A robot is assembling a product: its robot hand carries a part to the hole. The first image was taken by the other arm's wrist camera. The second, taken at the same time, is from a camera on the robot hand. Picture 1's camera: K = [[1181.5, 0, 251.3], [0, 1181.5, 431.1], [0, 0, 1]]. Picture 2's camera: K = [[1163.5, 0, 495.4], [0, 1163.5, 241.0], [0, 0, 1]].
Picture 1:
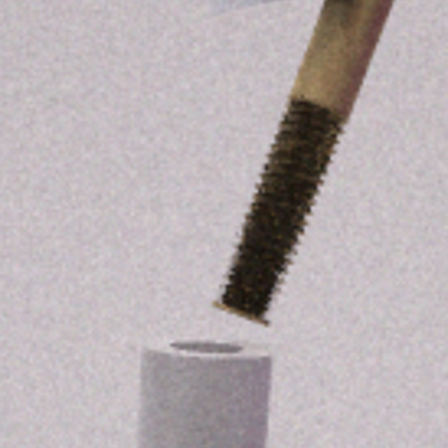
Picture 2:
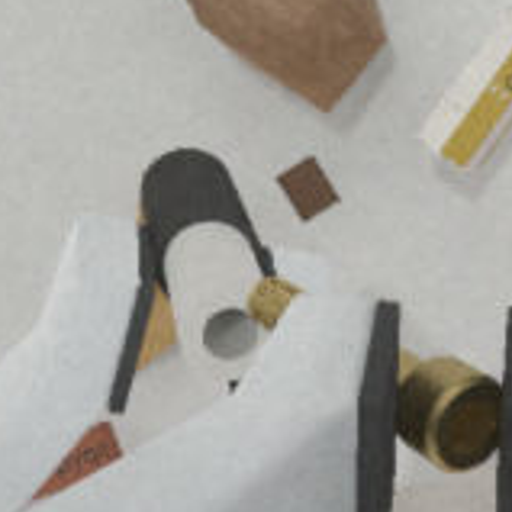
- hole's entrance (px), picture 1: [207, 347]
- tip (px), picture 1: [239, 316]
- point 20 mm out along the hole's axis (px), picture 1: [222, 109]
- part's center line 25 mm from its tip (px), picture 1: [339, 54]
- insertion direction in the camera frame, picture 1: [-0.07, 0.97, 0.22]
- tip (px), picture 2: [269, 300]
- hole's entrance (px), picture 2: [231, 334]
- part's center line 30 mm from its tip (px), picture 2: [415, 390]
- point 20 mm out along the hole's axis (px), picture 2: [254, 411]
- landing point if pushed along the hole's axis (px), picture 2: [266, 293]
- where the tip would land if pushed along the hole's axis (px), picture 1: [238, 340]
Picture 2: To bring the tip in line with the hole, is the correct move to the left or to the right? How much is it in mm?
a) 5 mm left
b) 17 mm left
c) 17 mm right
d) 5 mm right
a
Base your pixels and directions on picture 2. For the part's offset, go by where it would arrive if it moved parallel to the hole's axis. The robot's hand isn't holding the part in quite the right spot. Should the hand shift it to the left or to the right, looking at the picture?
It should shift it to the left.
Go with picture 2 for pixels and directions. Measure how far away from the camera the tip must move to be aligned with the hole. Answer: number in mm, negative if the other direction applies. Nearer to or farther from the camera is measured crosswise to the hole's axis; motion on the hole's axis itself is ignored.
3
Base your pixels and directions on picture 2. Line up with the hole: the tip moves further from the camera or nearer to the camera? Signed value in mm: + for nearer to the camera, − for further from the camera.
-3
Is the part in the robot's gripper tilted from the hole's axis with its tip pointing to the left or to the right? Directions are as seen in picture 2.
left
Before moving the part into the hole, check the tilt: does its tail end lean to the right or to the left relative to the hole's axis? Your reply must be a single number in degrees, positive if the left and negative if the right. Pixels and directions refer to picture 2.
-18.2
